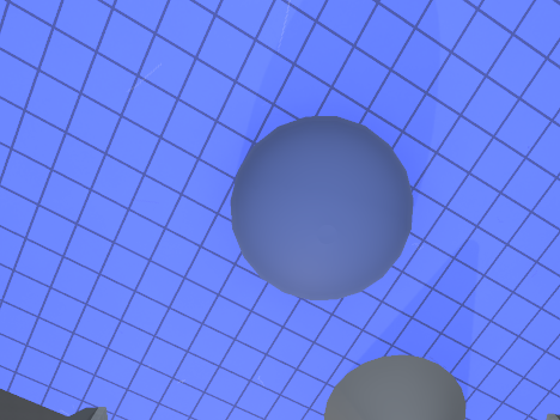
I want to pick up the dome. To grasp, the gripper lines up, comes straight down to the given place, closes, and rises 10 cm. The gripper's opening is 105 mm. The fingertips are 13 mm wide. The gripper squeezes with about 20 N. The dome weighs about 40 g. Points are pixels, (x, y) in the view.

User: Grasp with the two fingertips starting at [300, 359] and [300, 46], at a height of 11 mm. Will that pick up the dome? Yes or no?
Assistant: Yes
